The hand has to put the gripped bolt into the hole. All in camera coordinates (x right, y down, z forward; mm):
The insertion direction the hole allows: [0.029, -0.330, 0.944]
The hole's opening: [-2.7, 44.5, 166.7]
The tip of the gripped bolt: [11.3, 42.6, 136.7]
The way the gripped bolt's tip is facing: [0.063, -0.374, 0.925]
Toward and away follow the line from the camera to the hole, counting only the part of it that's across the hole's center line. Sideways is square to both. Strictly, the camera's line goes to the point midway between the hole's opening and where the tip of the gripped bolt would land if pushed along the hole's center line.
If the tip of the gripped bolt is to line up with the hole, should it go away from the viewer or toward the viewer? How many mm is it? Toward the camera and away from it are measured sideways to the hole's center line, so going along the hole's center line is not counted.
11.6 mm away
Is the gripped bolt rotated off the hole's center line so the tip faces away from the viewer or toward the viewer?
Toward
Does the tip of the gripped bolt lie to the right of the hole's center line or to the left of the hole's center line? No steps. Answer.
Right
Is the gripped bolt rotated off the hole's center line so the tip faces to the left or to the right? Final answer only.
Right
